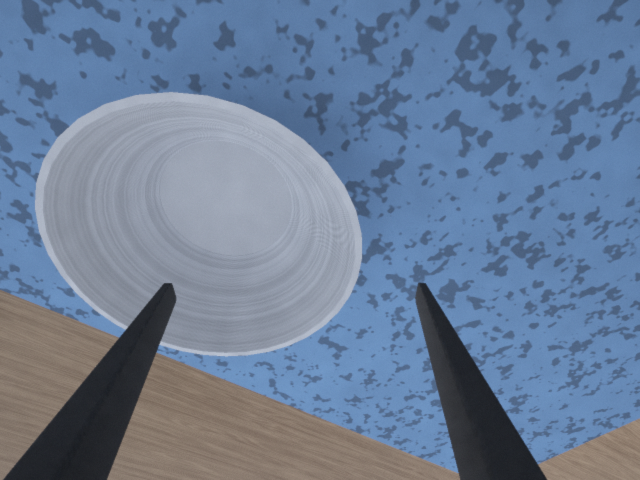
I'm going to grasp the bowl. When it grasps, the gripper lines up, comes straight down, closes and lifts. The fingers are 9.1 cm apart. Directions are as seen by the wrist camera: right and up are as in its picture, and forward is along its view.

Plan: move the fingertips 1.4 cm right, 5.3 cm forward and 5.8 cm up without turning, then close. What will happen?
It swings in the fingers, since they grip too far from its center of mass.

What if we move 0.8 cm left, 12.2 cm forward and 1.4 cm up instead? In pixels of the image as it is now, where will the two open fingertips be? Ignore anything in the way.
(230, 246) and (360, 246)
